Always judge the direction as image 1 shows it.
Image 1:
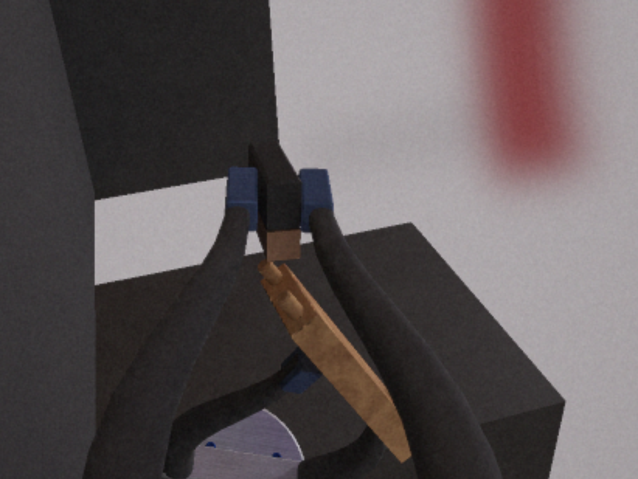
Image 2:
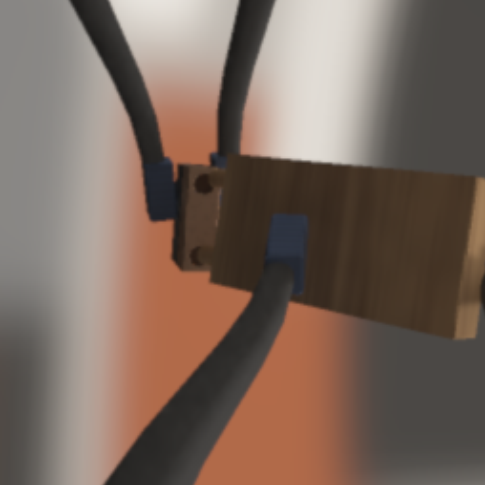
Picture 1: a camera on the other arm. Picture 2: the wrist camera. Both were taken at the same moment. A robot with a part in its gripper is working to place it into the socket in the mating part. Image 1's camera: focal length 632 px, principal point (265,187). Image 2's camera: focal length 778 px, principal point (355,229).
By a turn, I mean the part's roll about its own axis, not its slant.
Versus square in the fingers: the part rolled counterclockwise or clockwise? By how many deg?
12° counterclockwise
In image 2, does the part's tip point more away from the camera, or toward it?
Away
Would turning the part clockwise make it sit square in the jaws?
Yes
